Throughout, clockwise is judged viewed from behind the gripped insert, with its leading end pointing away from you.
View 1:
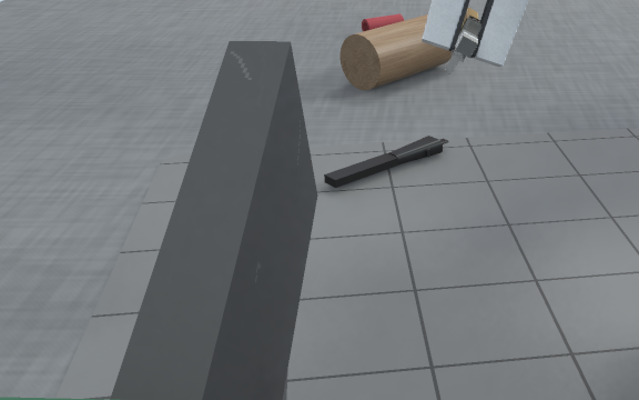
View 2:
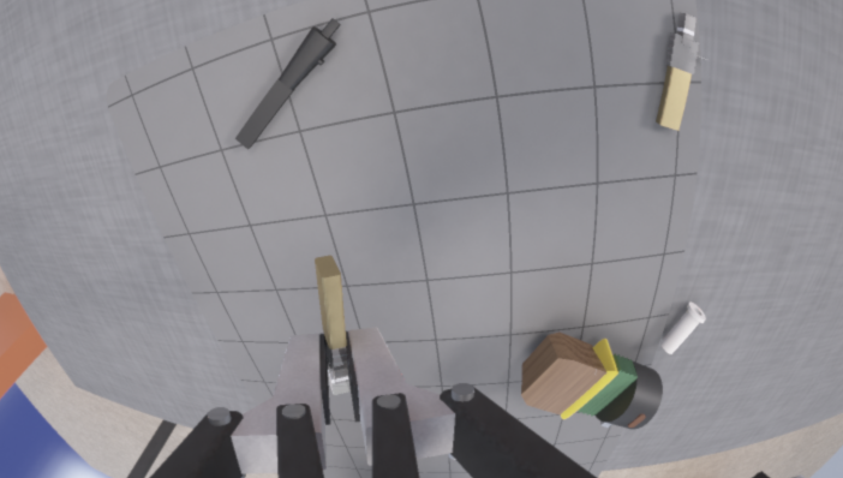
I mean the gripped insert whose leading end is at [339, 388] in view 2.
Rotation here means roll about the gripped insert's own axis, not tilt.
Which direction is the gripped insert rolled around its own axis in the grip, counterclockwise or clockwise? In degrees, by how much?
10° counterclockwise
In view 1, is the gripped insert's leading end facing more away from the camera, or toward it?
Toward
